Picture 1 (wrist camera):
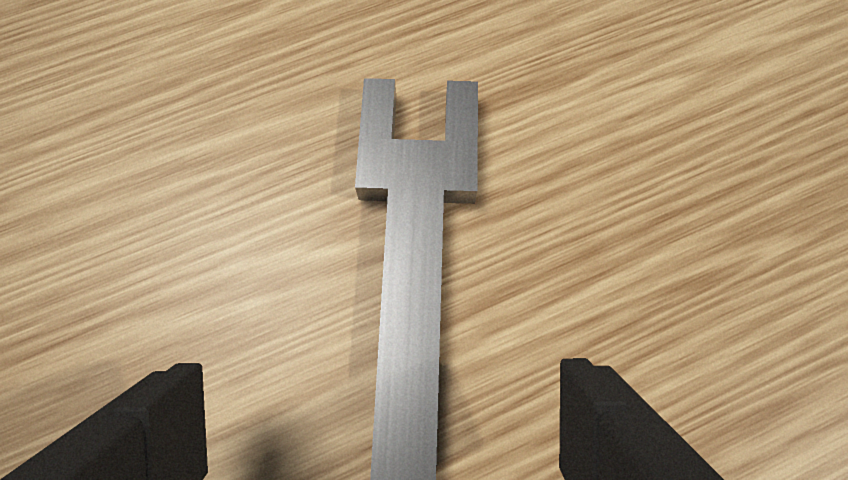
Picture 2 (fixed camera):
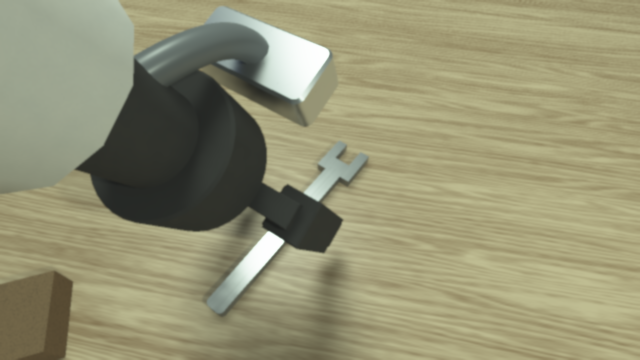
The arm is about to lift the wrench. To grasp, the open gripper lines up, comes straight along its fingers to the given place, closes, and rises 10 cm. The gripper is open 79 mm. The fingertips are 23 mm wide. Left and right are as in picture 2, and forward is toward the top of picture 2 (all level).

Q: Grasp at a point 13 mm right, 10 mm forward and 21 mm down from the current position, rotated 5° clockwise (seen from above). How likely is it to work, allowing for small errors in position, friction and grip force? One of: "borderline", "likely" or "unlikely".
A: borderline
